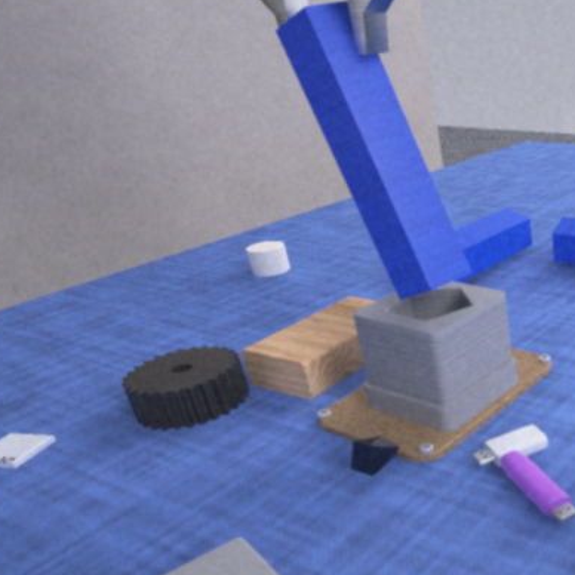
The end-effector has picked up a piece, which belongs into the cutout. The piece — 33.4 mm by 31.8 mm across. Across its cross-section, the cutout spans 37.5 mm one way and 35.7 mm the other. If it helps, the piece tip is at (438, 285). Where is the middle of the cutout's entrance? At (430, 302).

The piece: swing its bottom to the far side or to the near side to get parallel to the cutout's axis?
Far side

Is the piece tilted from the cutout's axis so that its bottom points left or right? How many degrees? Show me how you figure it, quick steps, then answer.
Bottom at (438, 285)
50 mm back along its center line: (388, 173)
If it were straight, that would be at (420, 168)
The difference has a component of 32.6 px left
At about 2.51 px/mm, that's 32.6 / 2.51 = 13.0 mm
Its back end leans asin(13.0 / 50) = 15° that way, so its bottom points right
=> Right, 15°
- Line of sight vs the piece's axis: 87°
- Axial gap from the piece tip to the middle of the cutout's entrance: 9.3 mm
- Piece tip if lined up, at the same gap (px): (427, 283)
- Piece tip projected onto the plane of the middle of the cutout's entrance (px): (441, 304)
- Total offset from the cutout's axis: 5.7 mm
